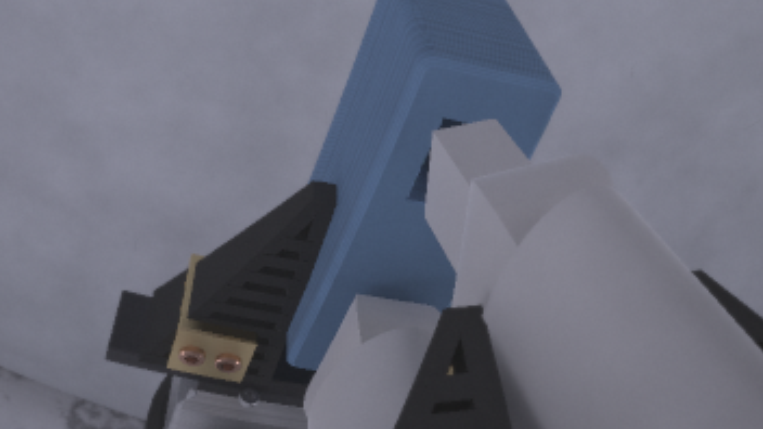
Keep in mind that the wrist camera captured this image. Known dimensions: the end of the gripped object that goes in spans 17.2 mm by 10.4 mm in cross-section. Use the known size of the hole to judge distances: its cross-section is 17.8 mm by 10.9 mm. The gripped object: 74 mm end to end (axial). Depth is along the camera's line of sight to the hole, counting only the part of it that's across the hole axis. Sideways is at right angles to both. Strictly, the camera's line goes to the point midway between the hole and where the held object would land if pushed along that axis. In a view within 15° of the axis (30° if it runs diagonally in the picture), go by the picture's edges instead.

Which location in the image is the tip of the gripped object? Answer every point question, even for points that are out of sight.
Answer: (457, 166)
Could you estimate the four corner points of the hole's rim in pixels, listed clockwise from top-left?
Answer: (444, 119), (502, 131), (463, 210), (407, 200)
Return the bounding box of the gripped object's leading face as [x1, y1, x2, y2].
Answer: [424, 118, 491, 211]
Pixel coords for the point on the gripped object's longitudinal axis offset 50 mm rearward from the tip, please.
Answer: (620, 407)
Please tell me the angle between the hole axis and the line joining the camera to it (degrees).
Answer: 38°
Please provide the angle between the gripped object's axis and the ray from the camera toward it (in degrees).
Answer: 46°
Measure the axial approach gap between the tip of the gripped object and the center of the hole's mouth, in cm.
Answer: 1.1 cm
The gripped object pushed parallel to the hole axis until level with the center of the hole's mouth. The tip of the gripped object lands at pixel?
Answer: (446, 130)
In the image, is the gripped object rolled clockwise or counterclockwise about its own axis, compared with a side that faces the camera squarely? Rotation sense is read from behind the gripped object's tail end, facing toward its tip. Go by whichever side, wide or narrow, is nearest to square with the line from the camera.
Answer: clockwise
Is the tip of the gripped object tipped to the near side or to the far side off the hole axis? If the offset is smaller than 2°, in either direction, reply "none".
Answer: near side
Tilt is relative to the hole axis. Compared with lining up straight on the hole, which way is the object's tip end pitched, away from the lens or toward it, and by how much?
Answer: Toward the lens, 7°
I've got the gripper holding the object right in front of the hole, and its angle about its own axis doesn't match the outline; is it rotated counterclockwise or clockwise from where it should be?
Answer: It's rotated 17° counterclockwise from where it should be.
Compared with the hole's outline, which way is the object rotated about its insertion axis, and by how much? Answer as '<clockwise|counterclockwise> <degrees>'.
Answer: counterclockwise 17
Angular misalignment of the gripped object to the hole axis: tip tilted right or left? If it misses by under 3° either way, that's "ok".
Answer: left
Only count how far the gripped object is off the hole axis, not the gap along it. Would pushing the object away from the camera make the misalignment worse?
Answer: No
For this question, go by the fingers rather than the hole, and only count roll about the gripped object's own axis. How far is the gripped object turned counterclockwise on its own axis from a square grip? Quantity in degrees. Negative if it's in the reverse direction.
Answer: 0
